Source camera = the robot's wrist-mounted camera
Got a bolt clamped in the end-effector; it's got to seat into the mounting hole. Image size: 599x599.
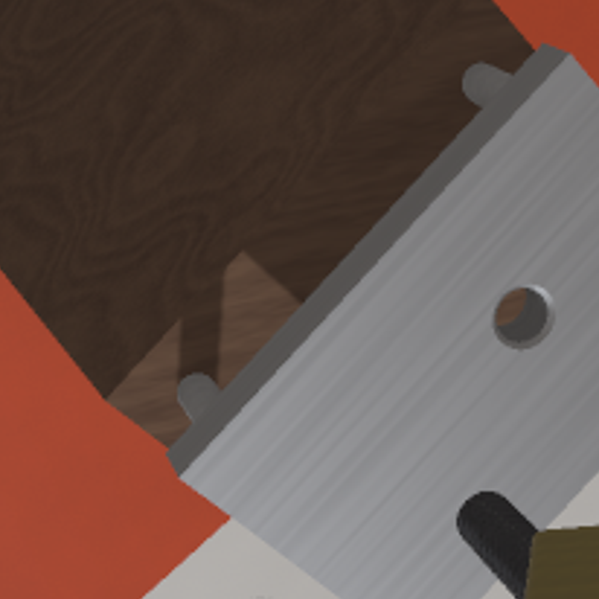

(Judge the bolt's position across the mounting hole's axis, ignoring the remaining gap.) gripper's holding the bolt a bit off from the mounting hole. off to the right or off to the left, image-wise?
to the left
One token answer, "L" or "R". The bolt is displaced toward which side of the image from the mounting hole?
L
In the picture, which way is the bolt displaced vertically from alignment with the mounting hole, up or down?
Down
